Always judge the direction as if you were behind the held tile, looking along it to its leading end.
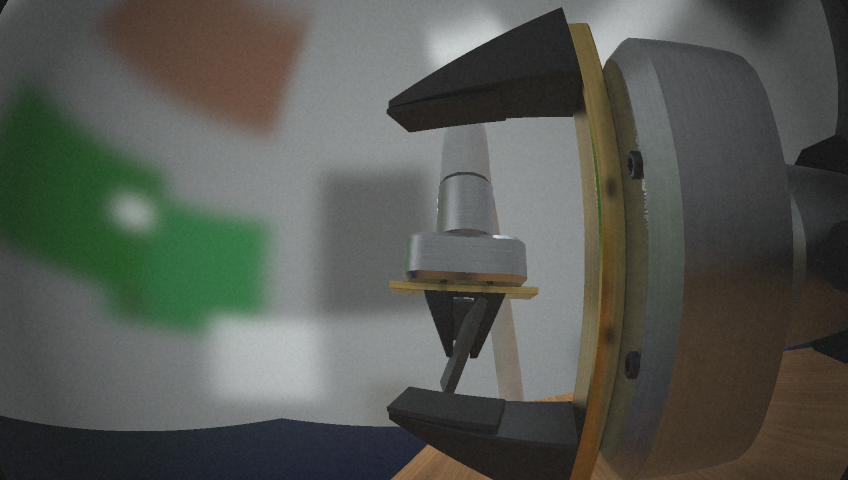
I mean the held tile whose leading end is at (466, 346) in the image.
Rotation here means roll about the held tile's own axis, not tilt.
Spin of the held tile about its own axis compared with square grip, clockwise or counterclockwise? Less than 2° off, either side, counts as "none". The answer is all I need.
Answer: counterclockwise

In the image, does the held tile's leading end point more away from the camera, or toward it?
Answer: toward

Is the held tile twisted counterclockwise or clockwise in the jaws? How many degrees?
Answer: counterclockwise, 18°
